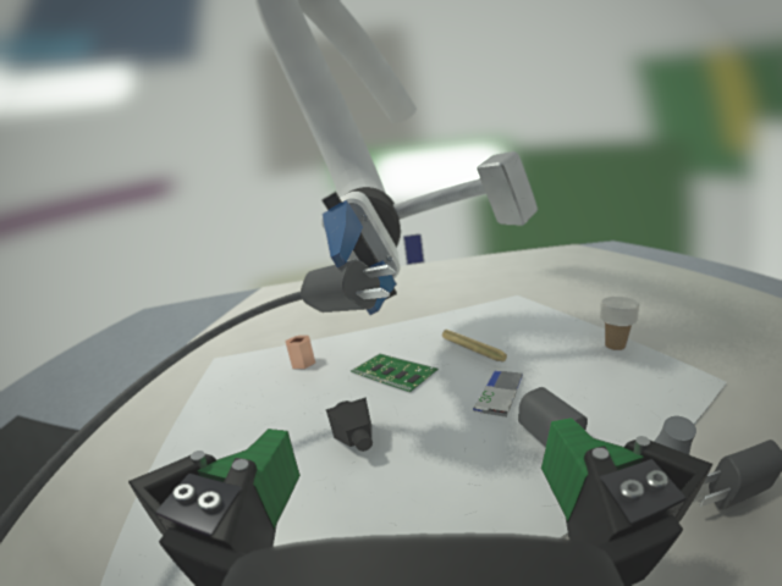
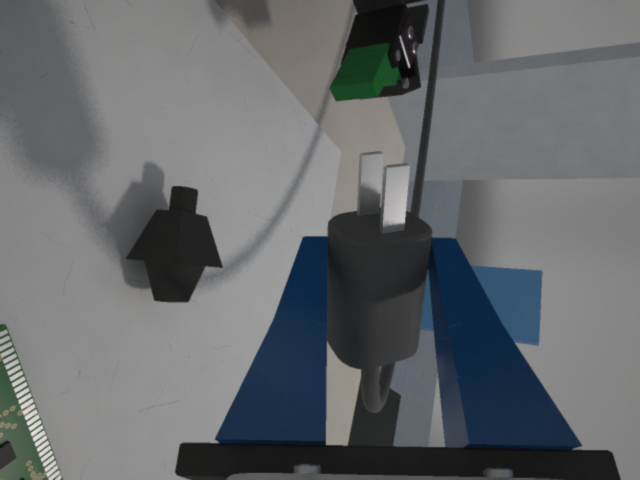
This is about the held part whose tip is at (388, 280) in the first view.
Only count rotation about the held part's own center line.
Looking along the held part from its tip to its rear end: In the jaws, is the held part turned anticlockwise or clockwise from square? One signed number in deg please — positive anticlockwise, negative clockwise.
23
